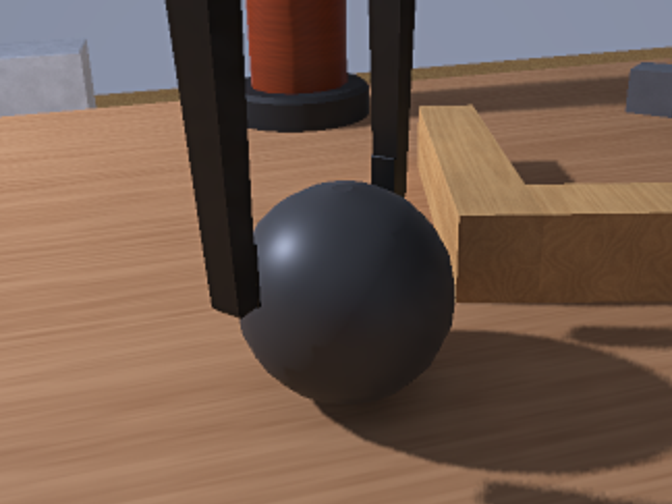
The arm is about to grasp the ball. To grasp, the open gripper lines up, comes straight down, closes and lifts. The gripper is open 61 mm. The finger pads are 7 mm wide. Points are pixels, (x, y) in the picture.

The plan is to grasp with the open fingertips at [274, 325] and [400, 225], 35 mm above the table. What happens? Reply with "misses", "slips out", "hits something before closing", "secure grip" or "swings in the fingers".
secure grip
